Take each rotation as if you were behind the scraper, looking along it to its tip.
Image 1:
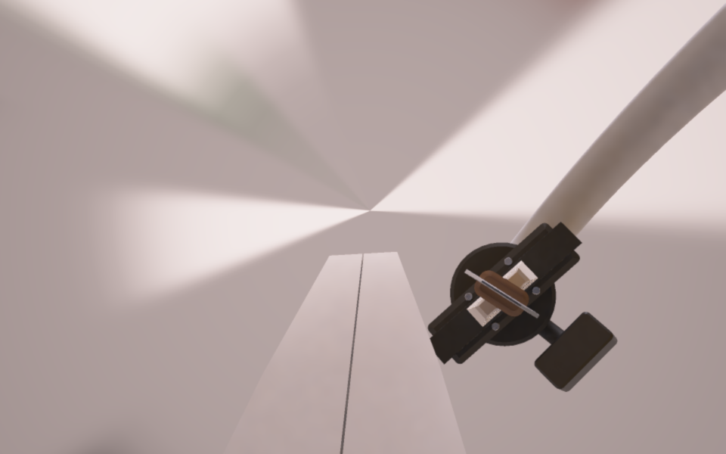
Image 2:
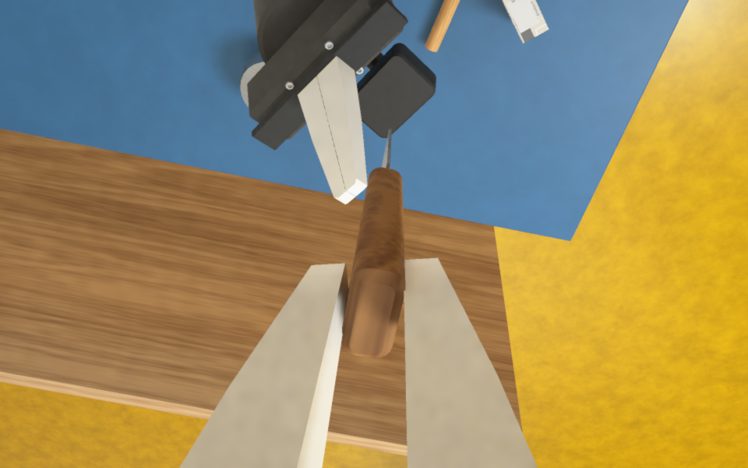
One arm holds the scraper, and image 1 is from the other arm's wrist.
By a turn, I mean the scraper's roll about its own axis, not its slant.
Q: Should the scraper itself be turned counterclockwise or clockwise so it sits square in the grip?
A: counterclockwise
